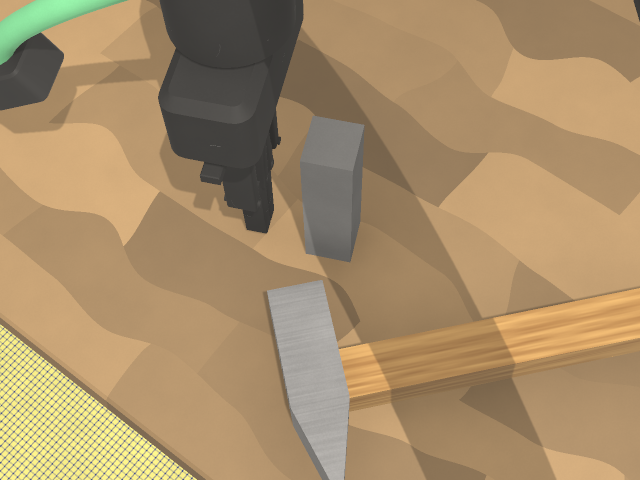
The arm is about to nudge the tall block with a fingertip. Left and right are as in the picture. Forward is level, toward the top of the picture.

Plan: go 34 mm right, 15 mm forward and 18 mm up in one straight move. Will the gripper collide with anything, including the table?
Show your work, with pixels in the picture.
Path of the gripper's tip: [260, 219] to [318, 181]
Height above the table: 5 mm to 23 mm
After 29 mm, a finger hits the tall block at [314, 147].
Answer: Yes.
